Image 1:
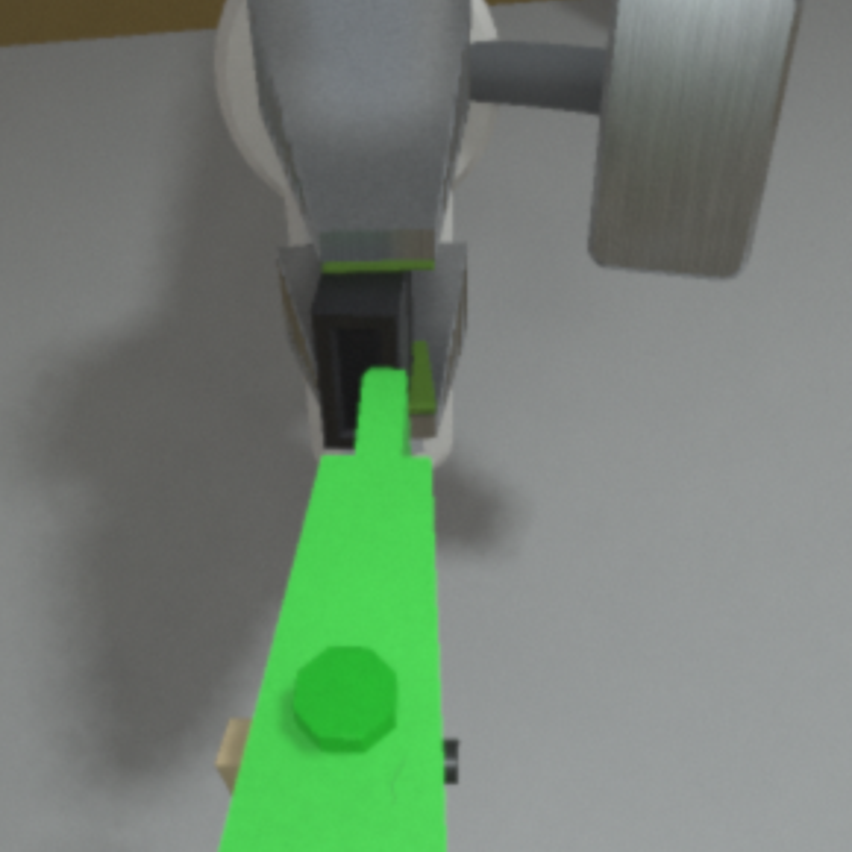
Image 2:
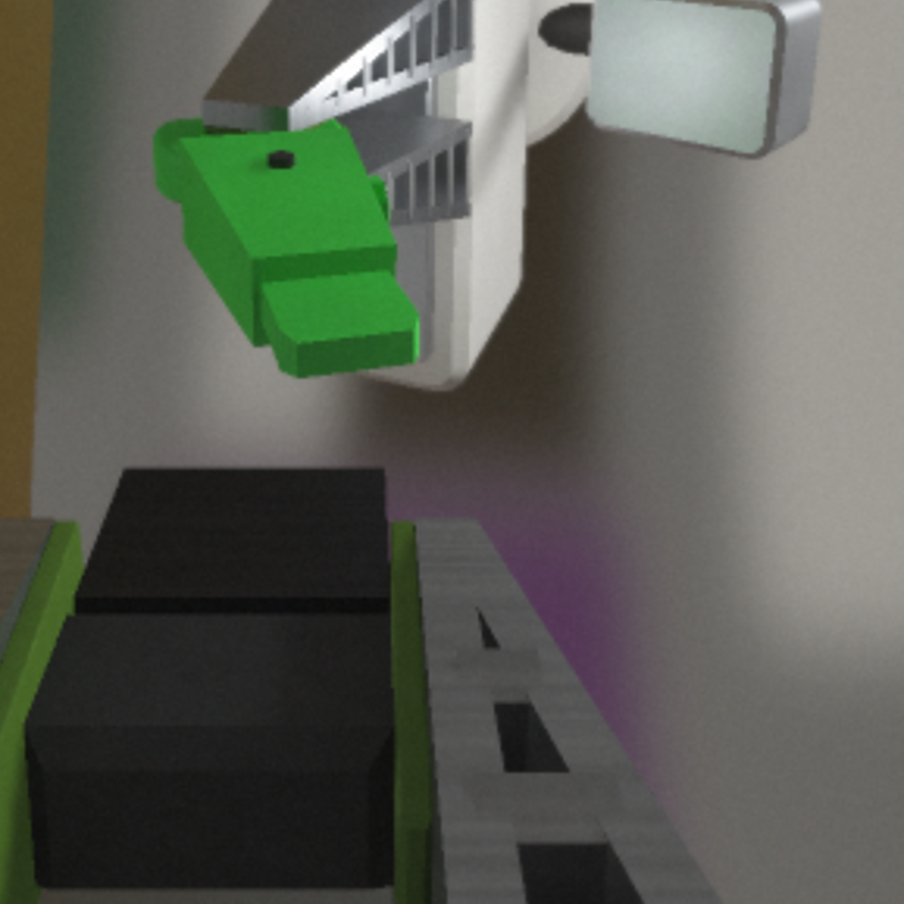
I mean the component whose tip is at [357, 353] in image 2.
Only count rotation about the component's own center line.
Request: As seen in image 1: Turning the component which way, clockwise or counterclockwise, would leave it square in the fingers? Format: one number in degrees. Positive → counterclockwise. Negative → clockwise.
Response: 0

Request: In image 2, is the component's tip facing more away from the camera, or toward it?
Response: toward

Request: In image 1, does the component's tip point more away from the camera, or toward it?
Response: away
